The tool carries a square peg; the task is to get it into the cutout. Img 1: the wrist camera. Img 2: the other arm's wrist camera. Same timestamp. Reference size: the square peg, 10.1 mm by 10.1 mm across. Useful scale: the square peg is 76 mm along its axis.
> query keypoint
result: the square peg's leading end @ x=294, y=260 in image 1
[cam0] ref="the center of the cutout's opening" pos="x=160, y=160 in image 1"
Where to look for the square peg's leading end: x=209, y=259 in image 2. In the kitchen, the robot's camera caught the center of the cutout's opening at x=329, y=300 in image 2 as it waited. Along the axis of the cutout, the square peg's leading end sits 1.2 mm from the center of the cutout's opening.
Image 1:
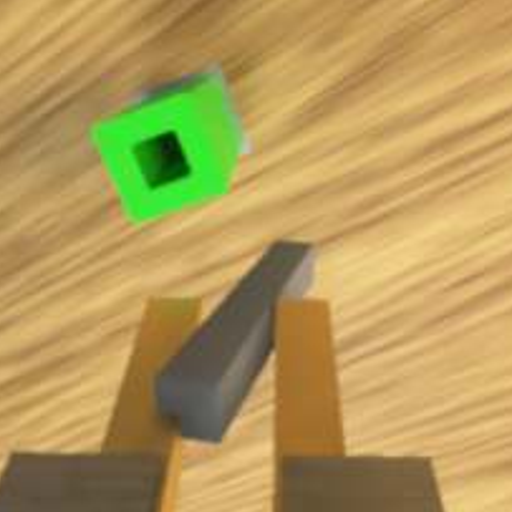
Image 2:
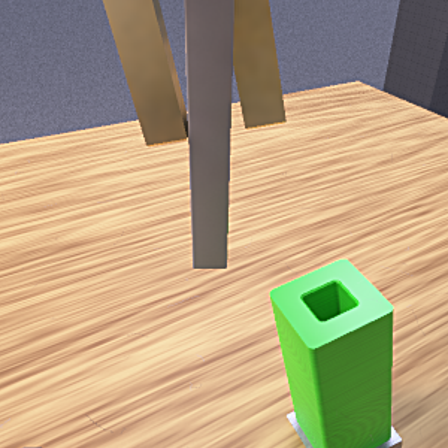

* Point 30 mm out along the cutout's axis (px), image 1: x=135, y=188
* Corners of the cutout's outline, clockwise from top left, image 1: x=128, y=145, x=173, y=129, x=192, y=174, x=148, y=190
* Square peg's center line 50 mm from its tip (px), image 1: x=237, y=340
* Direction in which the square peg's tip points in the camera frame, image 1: [0.22, -0.28, 0.93]
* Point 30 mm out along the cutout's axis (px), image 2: x=319, y=208
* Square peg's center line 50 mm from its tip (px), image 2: x=209, y=96
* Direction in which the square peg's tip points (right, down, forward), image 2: [-0.10, 0.70, 0.71]
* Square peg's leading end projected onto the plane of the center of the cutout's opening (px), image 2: x=210, y=262
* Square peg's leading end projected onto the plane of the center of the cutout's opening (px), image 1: x=294, y=258
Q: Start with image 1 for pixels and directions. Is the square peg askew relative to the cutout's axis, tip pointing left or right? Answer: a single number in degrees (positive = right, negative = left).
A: 13.0
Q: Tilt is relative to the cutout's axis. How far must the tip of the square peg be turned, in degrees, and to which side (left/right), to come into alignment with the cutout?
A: 13.0 degrees, left
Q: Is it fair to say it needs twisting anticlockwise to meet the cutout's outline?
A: Yes
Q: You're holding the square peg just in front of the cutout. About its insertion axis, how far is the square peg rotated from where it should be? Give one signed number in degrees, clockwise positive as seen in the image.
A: +20.9°
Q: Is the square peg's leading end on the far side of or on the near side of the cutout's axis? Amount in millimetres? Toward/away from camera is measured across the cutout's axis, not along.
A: Far side, 15 mm
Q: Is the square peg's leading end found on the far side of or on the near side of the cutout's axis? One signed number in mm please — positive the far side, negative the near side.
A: 15
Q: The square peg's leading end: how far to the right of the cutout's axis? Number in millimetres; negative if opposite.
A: 38
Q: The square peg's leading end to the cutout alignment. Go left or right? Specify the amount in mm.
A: Left, 38 mm
